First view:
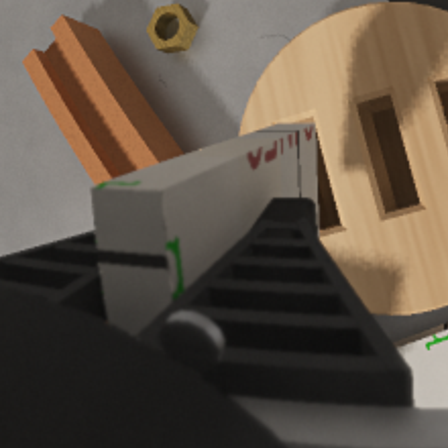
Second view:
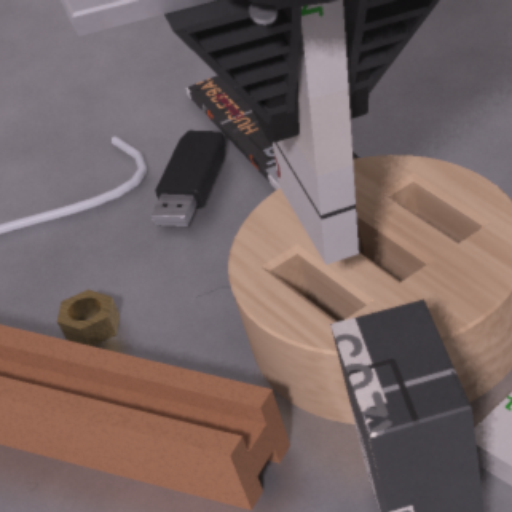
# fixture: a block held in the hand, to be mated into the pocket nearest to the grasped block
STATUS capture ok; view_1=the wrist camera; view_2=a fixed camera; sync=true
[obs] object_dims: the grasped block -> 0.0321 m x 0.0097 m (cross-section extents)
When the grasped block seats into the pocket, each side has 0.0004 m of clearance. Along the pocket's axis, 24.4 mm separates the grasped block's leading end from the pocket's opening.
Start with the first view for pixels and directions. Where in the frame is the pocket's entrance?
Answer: [308, 175]

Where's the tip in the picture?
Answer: [298, 188]

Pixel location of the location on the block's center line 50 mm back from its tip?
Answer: [230, 245]

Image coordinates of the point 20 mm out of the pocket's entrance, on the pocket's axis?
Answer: [288, 175]

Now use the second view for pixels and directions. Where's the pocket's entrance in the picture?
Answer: [316, 283]

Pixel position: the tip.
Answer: [318, 219]

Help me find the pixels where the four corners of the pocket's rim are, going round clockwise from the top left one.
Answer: [268, 266], [296, 249], [365, 300], [338, 319]

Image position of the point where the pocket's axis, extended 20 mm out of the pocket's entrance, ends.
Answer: [303, 230]

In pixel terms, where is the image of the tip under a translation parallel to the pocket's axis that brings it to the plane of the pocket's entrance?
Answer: [333, 284]

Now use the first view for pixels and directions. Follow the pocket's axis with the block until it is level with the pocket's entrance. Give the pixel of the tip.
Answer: [322, 186]

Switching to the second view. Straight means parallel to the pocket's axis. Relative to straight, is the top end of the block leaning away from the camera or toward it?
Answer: It leans 9 degrees toward the camera.

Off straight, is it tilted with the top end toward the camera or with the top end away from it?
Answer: Top toward

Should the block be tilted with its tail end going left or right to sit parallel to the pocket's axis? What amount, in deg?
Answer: left, 5°

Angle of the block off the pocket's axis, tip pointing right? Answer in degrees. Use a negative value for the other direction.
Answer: -5

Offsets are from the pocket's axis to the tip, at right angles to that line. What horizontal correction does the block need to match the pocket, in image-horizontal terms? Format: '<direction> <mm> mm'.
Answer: left 4.8 mm

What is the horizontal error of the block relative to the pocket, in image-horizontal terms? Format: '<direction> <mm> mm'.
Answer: right 4.8 mm

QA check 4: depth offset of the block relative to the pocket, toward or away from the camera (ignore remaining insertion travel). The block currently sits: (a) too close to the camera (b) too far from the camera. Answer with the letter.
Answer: a

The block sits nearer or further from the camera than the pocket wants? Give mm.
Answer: Nearer, 2.0 mm.

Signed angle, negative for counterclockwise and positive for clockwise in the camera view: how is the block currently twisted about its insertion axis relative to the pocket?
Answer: 16°

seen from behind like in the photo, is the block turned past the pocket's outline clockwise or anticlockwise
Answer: clockwise

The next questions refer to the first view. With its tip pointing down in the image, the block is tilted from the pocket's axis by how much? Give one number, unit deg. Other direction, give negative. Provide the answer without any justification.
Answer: -10

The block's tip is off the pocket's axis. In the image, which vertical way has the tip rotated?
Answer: Up
